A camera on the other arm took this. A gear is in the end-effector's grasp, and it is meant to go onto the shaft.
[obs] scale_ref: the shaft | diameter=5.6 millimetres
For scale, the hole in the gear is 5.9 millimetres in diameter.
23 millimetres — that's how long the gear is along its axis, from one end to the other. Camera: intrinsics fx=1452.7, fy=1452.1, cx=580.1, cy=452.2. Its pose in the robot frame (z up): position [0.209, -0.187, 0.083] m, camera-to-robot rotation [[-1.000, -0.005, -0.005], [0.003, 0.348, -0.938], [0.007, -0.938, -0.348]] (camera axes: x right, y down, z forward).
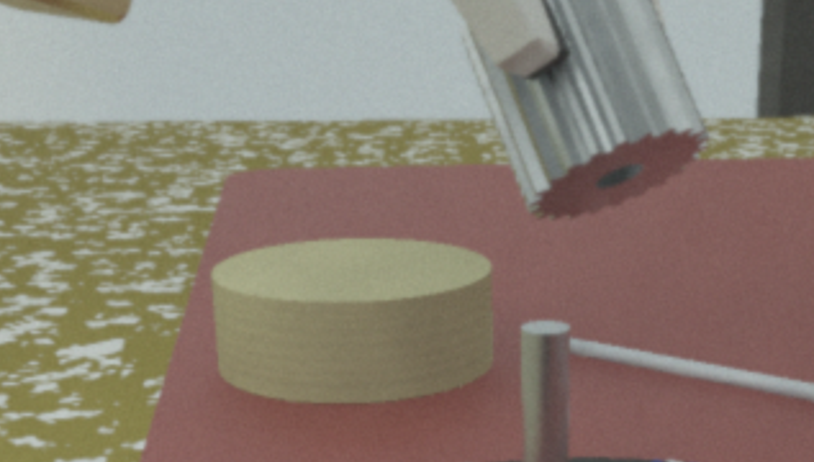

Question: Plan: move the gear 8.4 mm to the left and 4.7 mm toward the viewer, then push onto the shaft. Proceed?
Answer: Not yet. Tilt the gear's back end 22 degrees to the right and 28 degrees toward the viewer, pivoting on its leading end. Then make that move, and push it straight on.
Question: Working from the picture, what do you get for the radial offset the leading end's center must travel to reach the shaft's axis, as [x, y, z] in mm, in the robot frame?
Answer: [8.4, 4.6, 0.0]
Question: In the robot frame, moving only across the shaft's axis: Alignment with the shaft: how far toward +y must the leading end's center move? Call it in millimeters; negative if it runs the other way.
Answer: 4.6
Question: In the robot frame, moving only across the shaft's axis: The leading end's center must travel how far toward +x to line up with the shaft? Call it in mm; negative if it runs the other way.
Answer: 8.4
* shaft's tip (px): (545, 327)
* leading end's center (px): (619, 176)
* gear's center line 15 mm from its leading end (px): (572, 60)
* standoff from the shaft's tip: 16.7 mm
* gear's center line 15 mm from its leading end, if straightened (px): (621, 40)
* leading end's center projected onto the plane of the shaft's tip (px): (617, 317)
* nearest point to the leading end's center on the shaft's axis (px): (545, 182)
